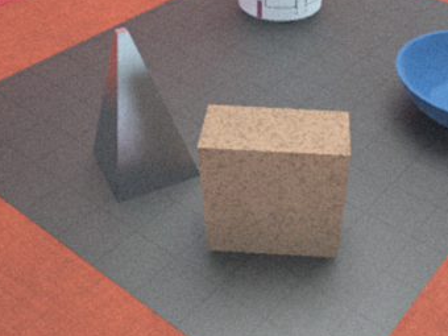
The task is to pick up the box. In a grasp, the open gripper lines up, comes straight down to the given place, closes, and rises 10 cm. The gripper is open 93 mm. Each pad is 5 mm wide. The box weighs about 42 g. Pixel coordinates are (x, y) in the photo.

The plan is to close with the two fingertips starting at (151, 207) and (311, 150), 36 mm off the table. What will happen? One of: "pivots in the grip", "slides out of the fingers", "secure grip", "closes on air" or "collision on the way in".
slides out of the fingers
